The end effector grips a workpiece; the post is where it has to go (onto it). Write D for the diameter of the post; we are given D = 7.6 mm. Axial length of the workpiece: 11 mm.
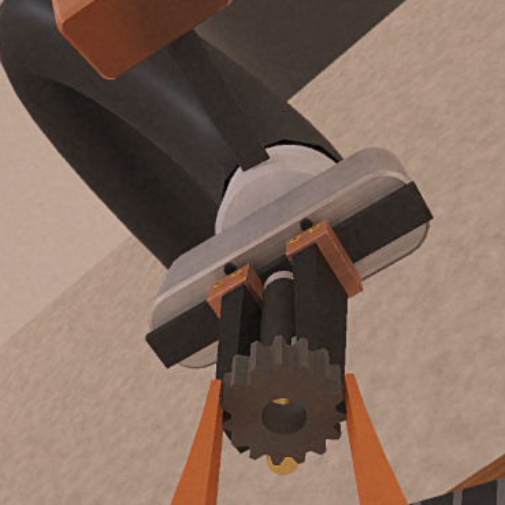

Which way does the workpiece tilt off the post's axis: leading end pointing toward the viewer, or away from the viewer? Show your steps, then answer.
If it were straight, the workpiece would be seen about 26° from end-on
It's seen about 35° from end-on
Its back end leans 35 - 26 = 9° away from the viewer, so its leading end points toward the viewer
=> toward
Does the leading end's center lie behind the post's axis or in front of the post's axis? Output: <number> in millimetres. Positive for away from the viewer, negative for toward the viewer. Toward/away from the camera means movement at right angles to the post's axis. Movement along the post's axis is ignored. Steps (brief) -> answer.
Leading end at (283, 386), post at (283, 461)
Gap along the axis ≈ 3.3 mm
Pushed straight on, it lands at (283, 380)
Its miss has a component of 80.8 px toward the viewer
Scale that way ≈ 3.87 px/mm
Offset = 80.8 / 3.87 = 20.9 mm
=> -20.9
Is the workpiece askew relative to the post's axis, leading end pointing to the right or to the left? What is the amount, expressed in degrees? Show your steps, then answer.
Leading end at (283, 386)
10 mm back along its center line: (284, 414)
If it were straight, that would be at (283, 407)
The difference has a component of 0.4 px to the right
At about 4.8 px/mm, that's 0.4 / 4.8 = 0.1 mm
Its back end leans asin(0.1 / 10) = 1° that way, so its leading end points to the left
=> 1 degree left
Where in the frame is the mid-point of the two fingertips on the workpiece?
(283, 392)
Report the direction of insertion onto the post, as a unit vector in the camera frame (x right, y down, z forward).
[-0.07, -0.38, 0.92]
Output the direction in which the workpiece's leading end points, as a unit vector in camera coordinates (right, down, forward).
[-0.07, -0.53, 0.85]
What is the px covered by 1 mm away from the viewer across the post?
3.7
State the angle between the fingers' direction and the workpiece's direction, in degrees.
8
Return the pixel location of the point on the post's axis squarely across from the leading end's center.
(283, 468)
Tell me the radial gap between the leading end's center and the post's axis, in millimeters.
20.9
